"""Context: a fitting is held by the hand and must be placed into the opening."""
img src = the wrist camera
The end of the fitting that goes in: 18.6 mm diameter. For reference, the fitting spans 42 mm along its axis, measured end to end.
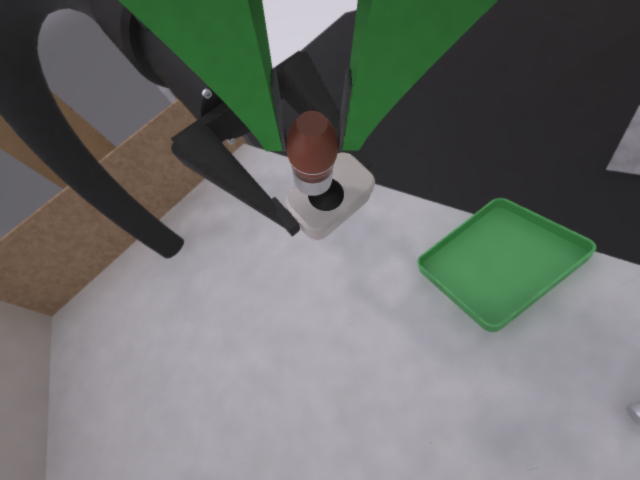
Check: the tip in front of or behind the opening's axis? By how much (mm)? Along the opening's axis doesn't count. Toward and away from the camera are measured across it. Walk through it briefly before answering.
Tip at (312, 183), opening at (325, 194)
Gap along the axis ≈ 11.1 mm
Pushed straight in, it lands at (313, 192)
Its miss has a component of 1.7 px away from the viewer
Scale that way ≈ 1.69 px/mm
Offset = 1.7 / 1.69 = 1.0 mm
Answer: Behind, 1.0 mm

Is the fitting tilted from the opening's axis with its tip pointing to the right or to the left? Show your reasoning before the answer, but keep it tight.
Tip at (312, 183)
30 mm back along its center line: (312, 144)
If it were straight, that would be at (309, 146)
The difference has a component of 2.4 px to the right
At about 2.55 px/mm, that's 2.4 / 2.55 = 0.9 mm
Its tail end leans asin(0.9 / 30) = 2° that way, so its tip points to the left
Answer: Left

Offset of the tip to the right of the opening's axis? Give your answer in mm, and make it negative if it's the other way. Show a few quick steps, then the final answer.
Tip at (312, 183), opening at (325, 194)
Gap along the axis ≈ 11.1 mm
Pushed straight in, it lands at (313, 192)
Its miss has a component of 12.2 px to the left
Scale that way ≈ 1.84 px/mm
Offset = 12.2 / 1.84 = 6.6 mm
Answer: -6.6
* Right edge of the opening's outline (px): (343, 193)
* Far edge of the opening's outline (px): (325, 178)
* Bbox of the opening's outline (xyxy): [308, 178, 343, 210]
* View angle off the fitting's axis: 29°
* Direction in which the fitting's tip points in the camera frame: [-0.02, 0.29, 0.96]
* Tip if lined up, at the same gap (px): (326, 184)
